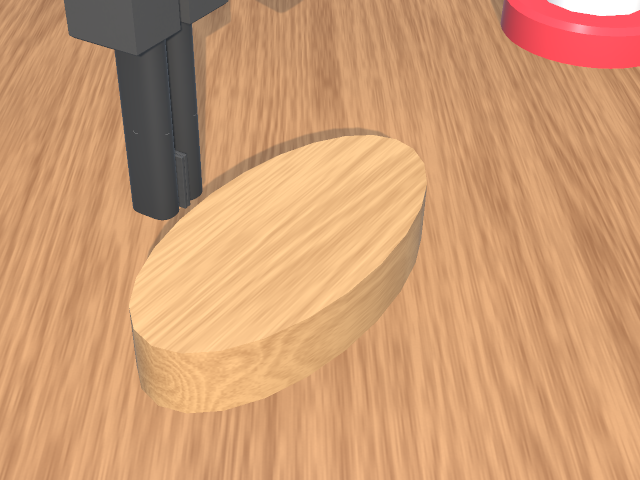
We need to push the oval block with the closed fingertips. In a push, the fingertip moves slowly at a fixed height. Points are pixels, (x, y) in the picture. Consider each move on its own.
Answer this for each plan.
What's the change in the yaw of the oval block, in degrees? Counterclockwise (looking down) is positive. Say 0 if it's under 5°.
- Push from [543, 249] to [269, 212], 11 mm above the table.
37
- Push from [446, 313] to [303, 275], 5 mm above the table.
0
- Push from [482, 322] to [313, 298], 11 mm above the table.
-13
